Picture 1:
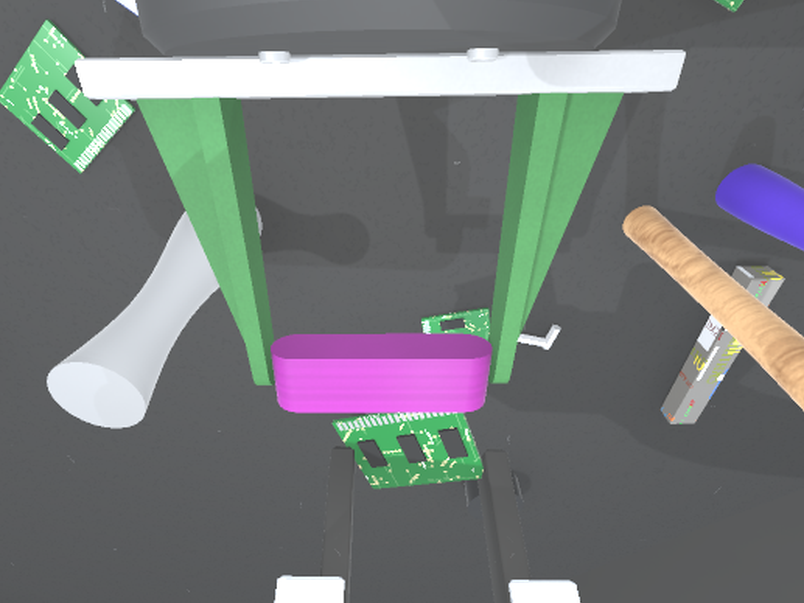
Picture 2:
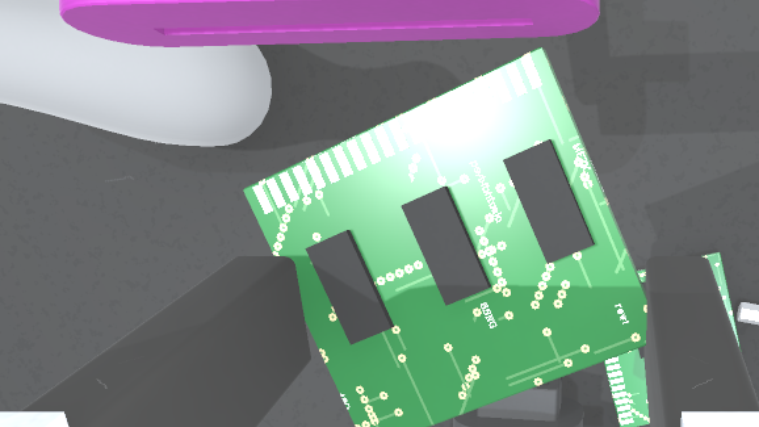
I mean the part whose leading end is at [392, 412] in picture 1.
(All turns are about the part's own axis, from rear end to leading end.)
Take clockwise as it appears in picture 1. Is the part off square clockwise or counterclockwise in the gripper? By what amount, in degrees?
9 degrees clockwise
